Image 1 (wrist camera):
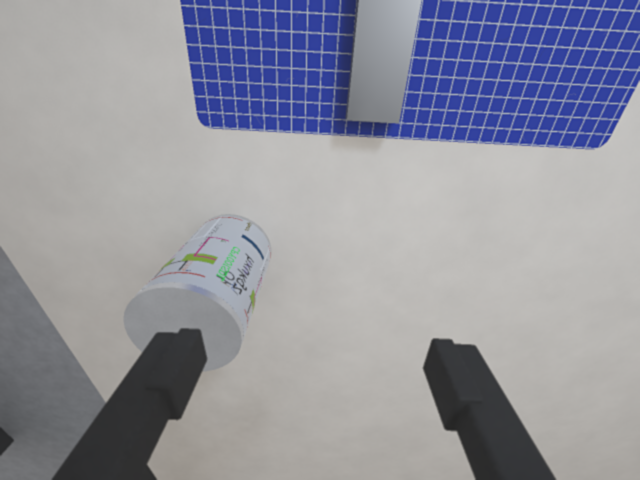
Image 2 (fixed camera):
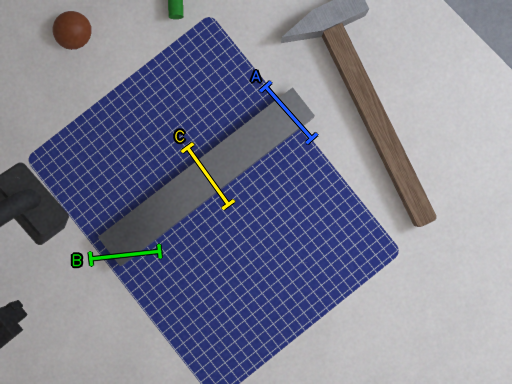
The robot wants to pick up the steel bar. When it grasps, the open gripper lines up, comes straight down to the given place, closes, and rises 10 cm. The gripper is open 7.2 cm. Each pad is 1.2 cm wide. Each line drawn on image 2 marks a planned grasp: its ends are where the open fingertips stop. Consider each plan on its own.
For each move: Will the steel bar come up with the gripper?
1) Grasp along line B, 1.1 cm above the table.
No
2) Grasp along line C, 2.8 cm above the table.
No
